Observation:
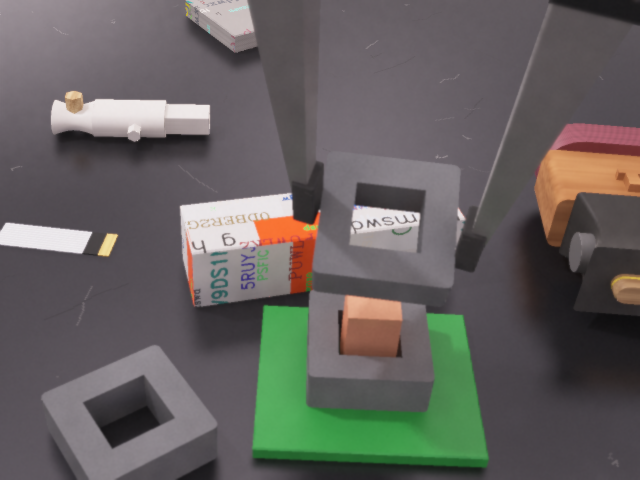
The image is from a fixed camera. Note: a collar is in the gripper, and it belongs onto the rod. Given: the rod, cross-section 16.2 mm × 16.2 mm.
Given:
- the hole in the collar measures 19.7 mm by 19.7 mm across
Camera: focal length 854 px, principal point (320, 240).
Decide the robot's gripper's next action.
Swing the collar's rear end 25.5 degrees away from the camera, pivoting on its leading end. Twist it 5.7 degrees counterclockwise, as seen from its rear end. Shift the collar 4 mm towards the camera. Then guide it straight on.

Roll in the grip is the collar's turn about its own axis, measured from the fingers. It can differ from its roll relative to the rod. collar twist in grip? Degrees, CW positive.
-11.3°

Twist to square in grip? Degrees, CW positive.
+11.3°
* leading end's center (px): (383, 239)
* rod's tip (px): (374, 300)
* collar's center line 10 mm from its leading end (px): (386, 224)
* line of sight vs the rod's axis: 46.9 degrees
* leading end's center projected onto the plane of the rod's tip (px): (376, 292)
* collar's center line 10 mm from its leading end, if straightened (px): (387, 212)
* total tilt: 25.6 degrees
